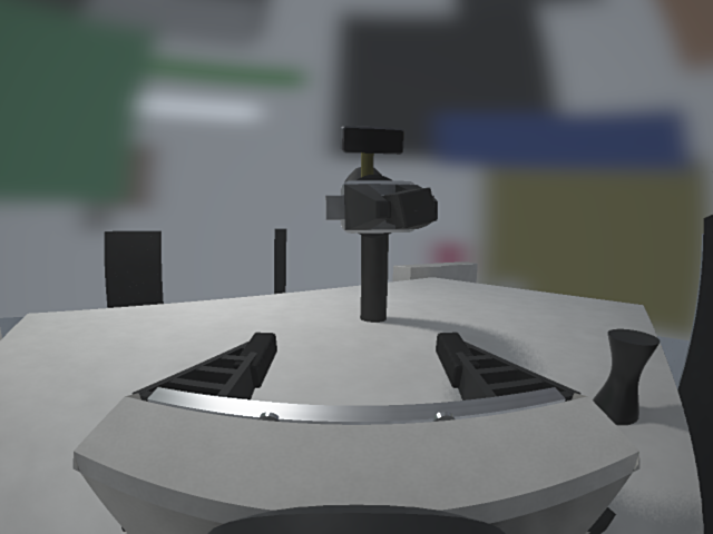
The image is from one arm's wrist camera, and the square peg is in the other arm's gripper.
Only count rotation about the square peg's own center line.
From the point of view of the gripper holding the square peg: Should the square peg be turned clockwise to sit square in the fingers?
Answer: no
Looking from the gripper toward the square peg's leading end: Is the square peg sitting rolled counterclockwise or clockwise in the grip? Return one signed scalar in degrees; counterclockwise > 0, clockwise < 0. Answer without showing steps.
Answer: -12.7
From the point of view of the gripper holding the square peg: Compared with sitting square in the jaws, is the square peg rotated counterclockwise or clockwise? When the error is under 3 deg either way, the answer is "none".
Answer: clockwise
